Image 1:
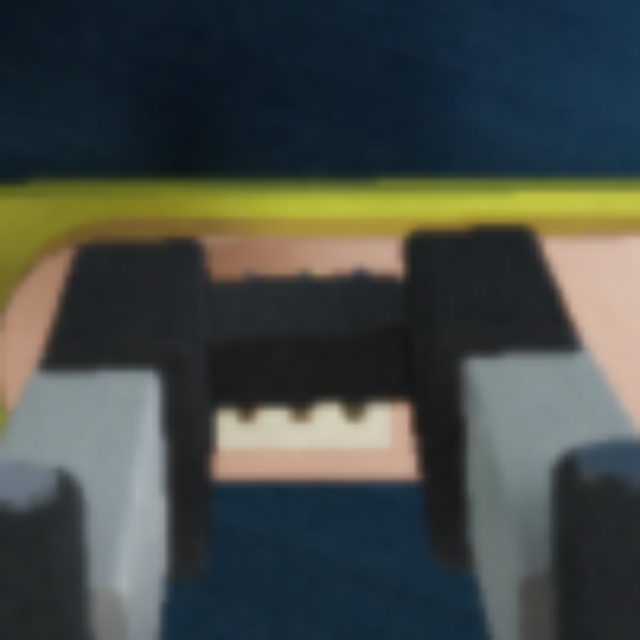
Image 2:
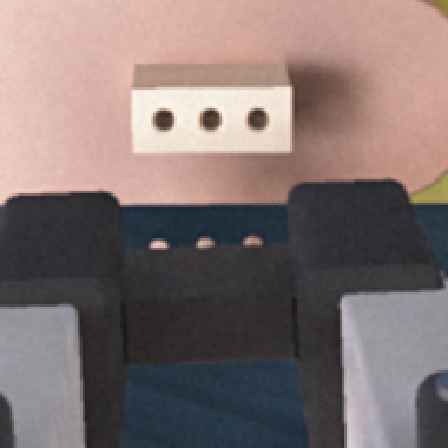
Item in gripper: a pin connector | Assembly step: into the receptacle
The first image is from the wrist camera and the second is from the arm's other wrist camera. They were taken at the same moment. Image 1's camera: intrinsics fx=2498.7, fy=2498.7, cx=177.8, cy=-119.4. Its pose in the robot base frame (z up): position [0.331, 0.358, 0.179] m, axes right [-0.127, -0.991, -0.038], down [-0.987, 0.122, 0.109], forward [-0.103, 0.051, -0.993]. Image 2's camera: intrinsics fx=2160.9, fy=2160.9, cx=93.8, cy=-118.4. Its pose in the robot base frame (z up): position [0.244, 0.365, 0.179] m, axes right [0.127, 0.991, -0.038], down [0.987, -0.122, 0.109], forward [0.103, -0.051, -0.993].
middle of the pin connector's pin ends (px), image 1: (306, 278)
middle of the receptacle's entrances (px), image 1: (298, 411)
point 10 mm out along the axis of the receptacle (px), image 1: (300, 463)
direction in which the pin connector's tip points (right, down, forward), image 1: [0.04, -0.11, 0.99]
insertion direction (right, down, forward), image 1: [0.04, -0.11, 0.99]
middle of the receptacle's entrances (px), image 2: (211, 120)
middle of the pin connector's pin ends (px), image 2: (205, 248)
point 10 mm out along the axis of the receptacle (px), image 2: (214, 151)
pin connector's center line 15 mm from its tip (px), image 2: (208, 309)
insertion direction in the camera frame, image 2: [0.04, -0.11, 0.99]
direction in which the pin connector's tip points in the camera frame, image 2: [0.04, -0.11, 0.99]
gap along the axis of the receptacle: 1.5 mm
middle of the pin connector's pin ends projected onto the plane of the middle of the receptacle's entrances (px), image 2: (205, 242)
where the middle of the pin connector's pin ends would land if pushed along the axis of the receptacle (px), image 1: (305, 272)
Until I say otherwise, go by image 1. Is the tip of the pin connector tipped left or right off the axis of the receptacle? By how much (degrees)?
0°
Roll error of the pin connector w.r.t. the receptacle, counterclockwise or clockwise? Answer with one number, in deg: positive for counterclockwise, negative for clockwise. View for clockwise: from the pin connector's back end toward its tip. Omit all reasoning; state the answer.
2
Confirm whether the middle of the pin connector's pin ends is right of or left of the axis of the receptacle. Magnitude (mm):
right, 0.8 mm
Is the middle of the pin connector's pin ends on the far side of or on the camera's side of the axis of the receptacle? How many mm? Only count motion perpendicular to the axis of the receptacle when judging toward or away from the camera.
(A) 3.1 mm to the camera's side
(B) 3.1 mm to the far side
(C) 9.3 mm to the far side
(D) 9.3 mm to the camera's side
D
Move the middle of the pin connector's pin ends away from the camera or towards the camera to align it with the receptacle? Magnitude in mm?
away, 9.3 mm
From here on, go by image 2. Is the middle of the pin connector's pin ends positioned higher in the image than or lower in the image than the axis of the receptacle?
lower
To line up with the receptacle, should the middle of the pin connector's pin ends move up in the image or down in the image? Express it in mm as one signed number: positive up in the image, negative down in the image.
9.3
